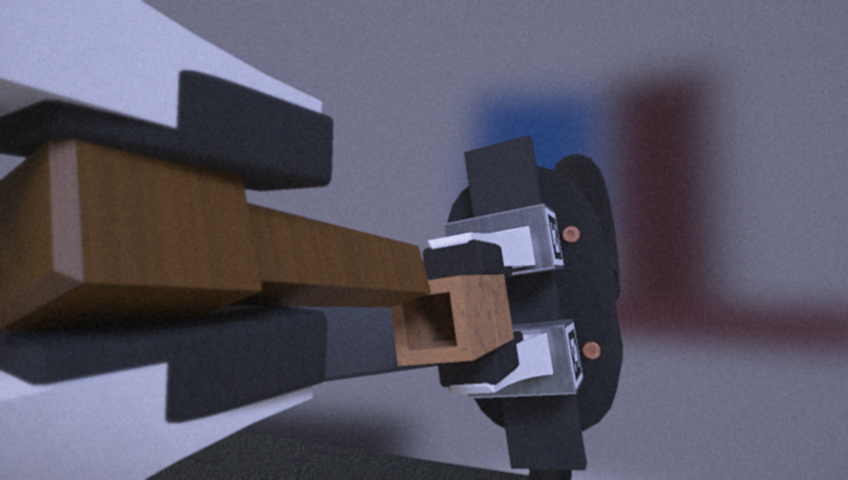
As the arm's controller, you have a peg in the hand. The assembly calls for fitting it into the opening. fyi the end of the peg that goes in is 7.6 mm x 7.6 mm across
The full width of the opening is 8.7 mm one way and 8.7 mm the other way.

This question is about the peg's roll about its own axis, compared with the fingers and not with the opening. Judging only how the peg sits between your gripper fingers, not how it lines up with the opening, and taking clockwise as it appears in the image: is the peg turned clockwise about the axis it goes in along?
No

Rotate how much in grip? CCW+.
-21°

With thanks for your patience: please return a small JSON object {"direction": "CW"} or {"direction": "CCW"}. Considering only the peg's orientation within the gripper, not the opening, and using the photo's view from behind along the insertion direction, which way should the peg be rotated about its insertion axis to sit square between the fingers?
{"direction": "CW"}

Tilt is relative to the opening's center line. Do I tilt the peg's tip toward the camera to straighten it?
No.

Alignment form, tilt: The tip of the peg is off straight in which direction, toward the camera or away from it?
The tip is off straight by 3° toward the camera.

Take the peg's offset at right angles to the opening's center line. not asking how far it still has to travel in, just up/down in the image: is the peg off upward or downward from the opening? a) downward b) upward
b

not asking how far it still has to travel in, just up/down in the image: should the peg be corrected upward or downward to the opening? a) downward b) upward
a

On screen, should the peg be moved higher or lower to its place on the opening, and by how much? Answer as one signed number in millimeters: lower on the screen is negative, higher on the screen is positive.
-7.5 mm

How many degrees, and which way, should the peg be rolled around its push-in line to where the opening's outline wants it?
10° clockwise.

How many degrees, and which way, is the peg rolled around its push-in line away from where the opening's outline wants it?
10° counterclockwise.

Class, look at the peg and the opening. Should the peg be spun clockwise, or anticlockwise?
clockwise

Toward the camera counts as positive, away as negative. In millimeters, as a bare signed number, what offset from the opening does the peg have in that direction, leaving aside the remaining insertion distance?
-1.4

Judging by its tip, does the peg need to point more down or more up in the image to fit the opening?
up

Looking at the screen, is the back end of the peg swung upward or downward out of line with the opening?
upward

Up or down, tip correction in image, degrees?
Up 5°
